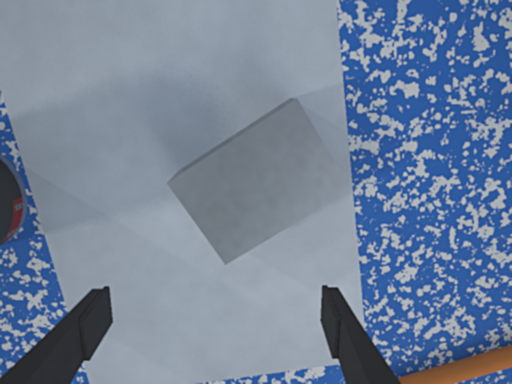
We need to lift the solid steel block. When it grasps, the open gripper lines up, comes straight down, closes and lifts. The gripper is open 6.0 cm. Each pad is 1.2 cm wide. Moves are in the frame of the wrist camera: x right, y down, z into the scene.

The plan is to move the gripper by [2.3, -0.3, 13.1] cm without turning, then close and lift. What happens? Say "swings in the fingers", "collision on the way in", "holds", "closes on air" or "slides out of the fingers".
collision on the way in

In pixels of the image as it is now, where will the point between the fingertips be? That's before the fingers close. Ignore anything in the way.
[274, 238]

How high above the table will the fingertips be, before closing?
1.4 cm

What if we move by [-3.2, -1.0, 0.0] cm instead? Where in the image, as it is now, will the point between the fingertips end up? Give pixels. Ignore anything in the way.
[106, 269]

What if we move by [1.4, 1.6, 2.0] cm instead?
[265, 332]
